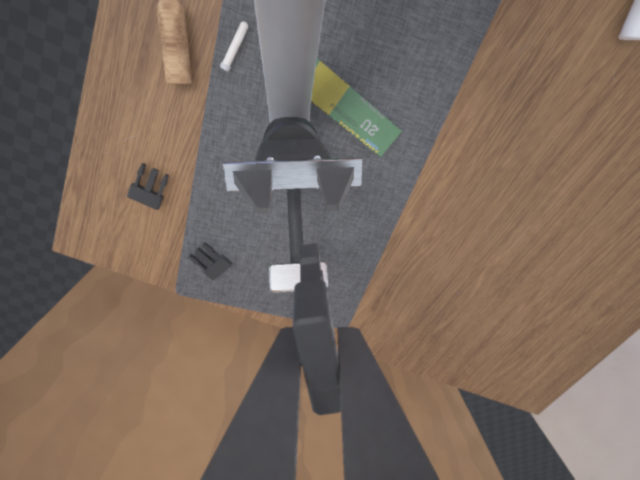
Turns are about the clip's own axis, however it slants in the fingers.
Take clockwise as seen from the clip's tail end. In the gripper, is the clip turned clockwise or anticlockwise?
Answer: Anticlockwise
